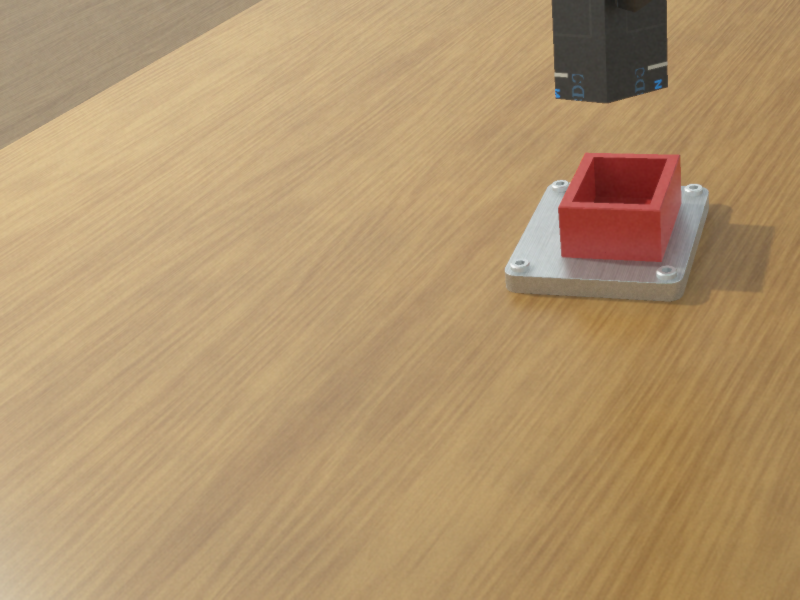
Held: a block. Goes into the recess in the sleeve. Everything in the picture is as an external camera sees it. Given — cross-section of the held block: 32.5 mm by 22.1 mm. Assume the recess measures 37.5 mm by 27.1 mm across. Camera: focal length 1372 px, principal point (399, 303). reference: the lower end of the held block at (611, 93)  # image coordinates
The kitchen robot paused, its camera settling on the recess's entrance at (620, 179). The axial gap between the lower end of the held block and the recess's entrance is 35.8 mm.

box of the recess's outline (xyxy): [571, 157, 667, 204]
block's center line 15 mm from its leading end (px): (610, 48)
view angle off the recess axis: 65°
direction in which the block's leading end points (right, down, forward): [0.07, 0.95, 0.31]
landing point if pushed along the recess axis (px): (616, 188)
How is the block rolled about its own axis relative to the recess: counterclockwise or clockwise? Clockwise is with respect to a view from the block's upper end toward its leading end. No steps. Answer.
clockwise
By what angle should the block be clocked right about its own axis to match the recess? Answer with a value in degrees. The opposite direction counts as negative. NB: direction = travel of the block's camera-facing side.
28
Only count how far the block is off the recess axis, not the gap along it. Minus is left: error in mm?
-1.6 mm
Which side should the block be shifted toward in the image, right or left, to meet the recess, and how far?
Right, 1.6 mm
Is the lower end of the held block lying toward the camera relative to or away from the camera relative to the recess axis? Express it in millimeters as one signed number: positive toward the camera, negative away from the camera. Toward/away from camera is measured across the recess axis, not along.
7.0
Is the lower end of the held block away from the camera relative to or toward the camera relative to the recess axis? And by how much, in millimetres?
7.0 mm toward
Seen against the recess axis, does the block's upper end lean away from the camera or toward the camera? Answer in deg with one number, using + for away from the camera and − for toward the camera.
12
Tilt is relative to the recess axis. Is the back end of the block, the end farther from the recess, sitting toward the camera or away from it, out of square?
Away from it
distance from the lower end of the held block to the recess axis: 7.2 mm
